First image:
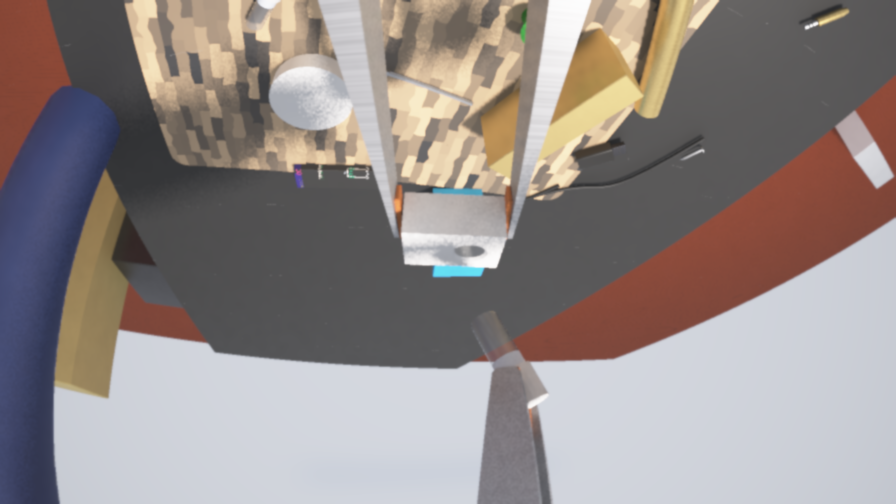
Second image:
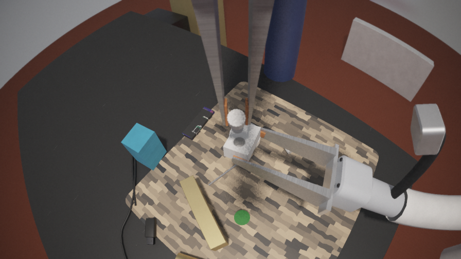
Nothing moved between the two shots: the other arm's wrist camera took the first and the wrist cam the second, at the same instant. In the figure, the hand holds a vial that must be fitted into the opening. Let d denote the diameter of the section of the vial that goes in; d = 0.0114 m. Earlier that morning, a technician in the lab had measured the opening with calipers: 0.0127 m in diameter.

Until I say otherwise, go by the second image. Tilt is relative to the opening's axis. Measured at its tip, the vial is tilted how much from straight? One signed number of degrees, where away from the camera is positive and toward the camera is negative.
+28°

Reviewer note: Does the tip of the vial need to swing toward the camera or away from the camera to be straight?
The tip needs to swing 28° toward the camera.

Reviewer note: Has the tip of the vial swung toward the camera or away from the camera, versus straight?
The tip has swung 28° away from the camera.

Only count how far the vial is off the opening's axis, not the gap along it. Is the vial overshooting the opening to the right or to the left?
left

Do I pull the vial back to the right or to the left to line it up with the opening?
right

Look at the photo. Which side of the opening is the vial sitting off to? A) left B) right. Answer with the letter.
A

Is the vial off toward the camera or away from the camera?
toward the camera

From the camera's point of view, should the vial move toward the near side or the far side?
Toward the far side.

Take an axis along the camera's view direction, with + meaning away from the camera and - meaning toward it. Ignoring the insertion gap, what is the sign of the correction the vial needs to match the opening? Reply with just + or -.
+
